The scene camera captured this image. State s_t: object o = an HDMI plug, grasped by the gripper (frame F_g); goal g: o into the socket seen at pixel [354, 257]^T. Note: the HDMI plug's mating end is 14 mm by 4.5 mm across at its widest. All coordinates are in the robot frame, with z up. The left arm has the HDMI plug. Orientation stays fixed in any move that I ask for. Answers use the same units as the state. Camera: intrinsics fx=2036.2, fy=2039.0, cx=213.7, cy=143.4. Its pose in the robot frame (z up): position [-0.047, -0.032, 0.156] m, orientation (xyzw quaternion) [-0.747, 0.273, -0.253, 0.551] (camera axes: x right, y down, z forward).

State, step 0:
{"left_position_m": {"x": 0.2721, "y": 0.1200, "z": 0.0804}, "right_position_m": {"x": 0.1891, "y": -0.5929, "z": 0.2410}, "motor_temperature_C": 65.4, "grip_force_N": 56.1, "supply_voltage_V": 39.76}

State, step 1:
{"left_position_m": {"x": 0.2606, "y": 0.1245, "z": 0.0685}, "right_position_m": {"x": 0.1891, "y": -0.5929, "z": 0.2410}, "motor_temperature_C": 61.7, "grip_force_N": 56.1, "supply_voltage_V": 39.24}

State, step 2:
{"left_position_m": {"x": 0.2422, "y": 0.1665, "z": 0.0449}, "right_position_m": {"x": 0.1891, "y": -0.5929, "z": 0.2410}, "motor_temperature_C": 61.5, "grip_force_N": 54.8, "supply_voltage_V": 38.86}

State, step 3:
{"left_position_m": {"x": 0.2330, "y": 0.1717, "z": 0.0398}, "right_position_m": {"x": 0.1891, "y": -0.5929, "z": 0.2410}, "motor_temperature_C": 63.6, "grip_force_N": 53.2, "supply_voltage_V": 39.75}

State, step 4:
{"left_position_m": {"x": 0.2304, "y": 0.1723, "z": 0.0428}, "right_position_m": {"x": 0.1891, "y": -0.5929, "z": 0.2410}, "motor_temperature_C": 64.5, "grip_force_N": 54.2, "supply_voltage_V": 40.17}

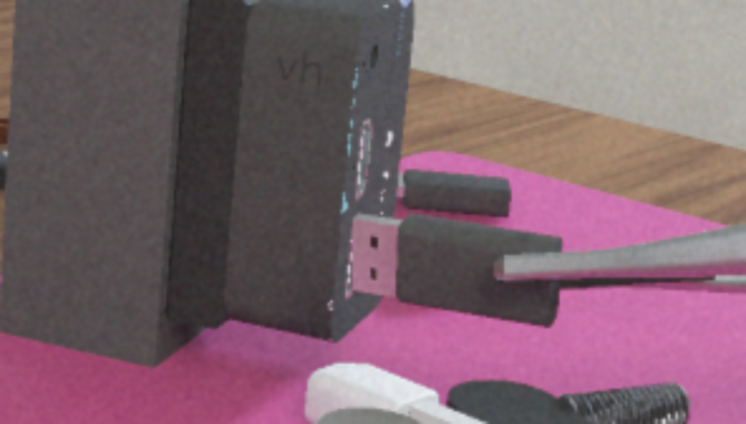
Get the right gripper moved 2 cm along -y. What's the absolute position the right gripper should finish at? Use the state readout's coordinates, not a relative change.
{"x": 0.1891, "y": -0.6129, "z": 0.2410}
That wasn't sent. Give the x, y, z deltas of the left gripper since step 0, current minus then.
{"x": -0.0417, "y": 0.0523, "z": -0.0376}
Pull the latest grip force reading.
54.2 N
